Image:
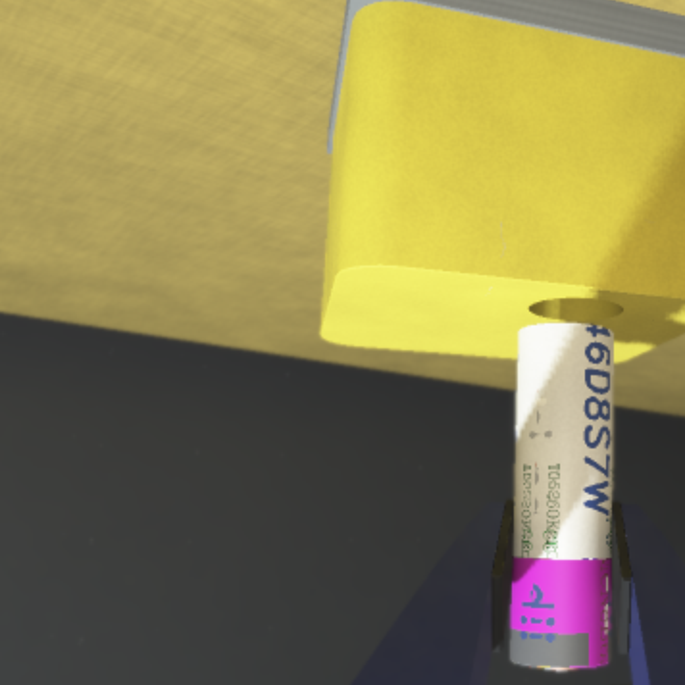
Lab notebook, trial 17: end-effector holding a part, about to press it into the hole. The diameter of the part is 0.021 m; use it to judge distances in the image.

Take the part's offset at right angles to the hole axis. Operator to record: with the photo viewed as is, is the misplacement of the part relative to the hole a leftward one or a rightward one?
Leftward
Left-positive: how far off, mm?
2.1 mm
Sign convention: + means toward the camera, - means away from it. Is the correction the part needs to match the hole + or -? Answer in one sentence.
The correction is -.
